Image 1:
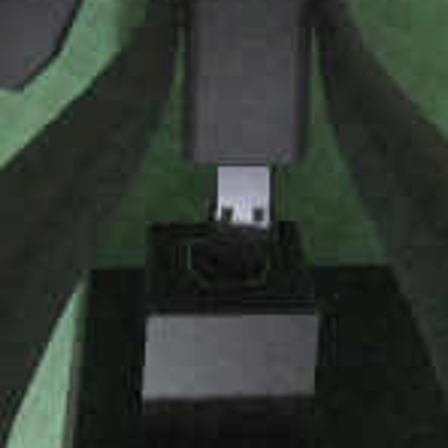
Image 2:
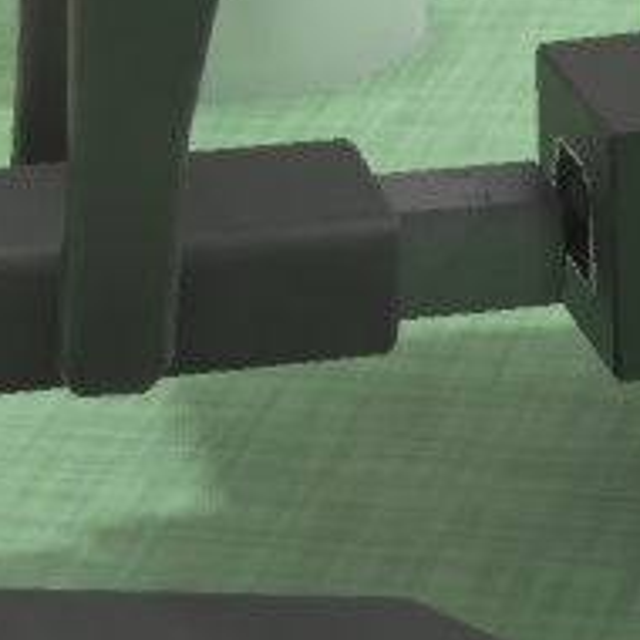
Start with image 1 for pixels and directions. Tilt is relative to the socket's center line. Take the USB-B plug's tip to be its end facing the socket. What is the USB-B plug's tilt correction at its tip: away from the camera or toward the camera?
The tip needs 4° toward the camera.

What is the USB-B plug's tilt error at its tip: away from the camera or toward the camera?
The tip is off by 4° away from the camera.

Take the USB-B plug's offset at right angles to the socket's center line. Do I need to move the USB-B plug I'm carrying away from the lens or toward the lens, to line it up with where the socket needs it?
I need to move it toward the lens.

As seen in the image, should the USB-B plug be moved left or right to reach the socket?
Left

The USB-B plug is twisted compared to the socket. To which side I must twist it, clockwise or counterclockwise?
Counterclockwise

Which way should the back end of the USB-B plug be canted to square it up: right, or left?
It should be canted right.

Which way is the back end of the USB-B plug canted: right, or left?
It's canted left.
